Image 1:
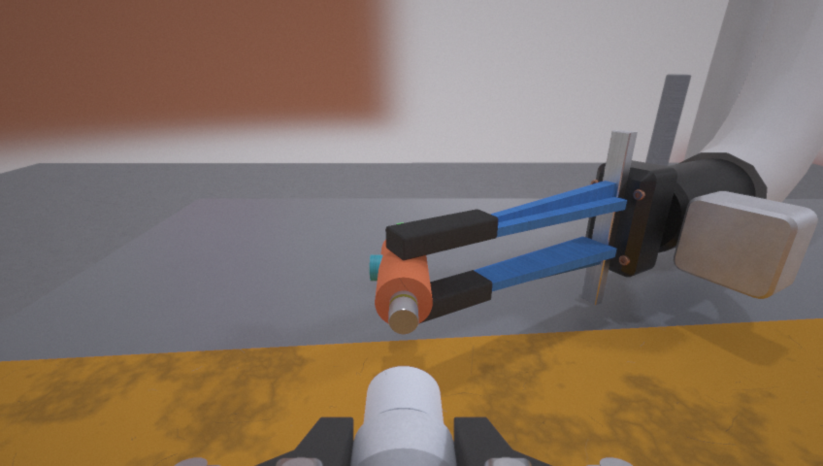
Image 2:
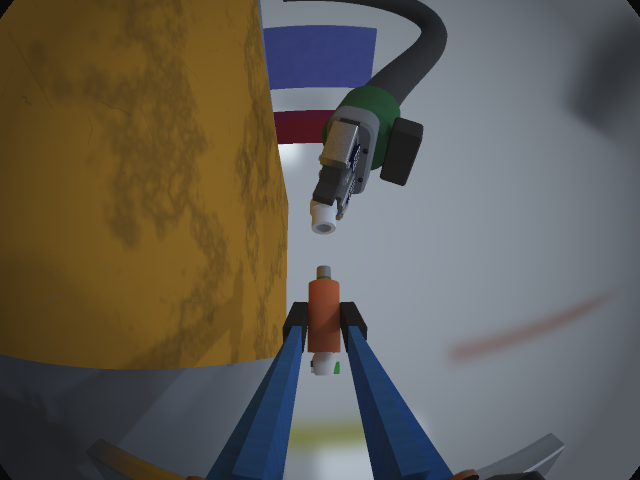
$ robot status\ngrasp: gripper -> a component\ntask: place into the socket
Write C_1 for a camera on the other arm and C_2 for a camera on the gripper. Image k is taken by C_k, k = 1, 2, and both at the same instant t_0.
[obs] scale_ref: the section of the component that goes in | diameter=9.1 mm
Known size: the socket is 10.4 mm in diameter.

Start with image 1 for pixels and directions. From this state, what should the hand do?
It's lined up and straight, so guide it straight in.
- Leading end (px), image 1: (403, 322)
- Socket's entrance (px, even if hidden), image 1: (403, 395)
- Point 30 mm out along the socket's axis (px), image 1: (403, 321)
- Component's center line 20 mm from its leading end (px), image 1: (403, 289)
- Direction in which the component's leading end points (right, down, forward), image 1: [0.00, 0.36, -0.93]
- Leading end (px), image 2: (323, 268)
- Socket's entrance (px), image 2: (323, 228)
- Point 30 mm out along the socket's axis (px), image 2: (323, 268)
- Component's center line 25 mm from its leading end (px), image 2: (324, 306)
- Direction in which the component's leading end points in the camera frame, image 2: [0.00, -0.87, 0.49]
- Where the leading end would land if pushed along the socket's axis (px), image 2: (323, 228)
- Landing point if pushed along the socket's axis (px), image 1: (403, 395)
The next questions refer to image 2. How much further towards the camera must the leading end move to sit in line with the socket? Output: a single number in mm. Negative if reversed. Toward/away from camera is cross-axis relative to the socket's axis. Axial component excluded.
0
